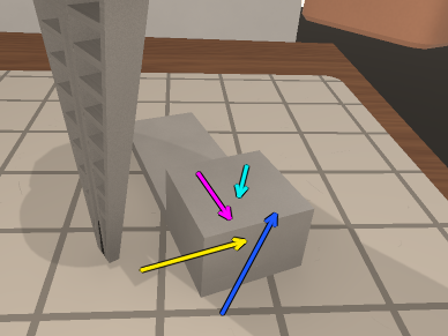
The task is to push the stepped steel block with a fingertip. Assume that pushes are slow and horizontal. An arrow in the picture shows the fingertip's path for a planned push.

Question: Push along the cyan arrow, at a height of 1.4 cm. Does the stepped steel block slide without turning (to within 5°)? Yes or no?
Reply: No
